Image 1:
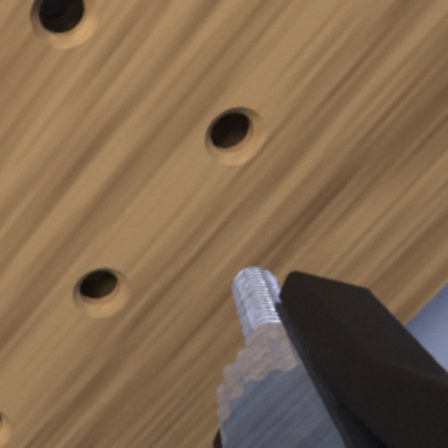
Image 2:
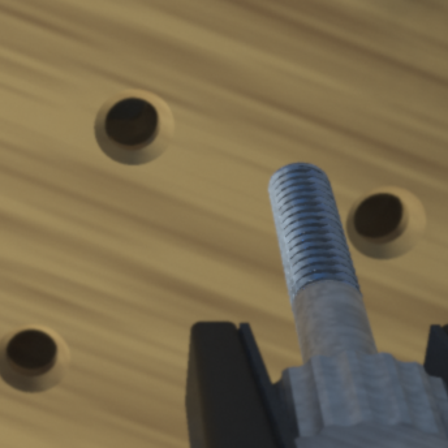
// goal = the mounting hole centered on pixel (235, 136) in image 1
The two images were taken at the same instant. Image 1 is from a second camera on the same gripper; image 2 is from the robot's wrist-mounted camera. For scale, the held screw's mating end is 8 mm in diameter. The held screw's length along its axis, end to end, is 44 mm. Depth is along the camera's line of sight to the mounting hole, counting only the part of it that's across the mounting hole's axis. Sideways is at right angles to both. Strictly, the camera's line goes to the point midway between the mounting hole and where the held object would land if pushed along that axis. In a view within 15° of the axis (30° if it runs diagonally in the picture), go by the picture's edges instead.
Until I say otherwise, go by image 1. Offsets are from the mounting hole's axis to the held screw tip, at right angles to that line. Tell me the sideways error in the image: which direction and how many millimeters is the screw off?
Left, 14.7 mm
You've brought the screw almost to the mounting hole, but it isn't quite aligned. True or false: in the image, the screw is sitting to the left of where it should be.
True
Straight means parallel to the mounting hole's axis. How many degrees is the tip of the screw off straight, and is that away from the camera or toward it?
19°, away from the camera
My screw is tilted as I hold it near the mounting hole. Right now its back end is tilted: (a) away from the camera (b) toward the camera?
b
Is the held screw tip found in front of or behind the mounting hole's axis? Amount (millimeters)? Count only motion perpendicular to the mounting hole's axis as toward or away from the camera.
behind, 11.1 mm
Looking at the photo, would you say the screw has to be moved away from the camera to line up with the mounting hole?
No
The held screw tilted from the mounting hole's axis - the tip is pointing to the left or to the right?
right
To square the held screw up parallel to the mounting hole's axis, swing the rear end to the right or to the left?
right
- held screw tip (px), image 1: (254, 286)
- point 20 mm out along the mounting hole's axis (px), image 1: (279, 182)
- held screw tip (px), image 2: (298, 184)
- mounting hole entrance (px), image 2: (134, 127)
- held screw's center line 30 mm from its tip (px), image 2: (342, 367)
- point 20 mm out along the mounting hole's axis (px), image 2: (153, 172)
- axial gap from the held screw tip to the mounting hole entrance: 24.9 mm
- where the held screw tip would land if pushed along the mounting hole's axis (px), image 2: (250, 126)
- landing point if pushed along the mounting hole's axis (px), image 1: (206, 216)
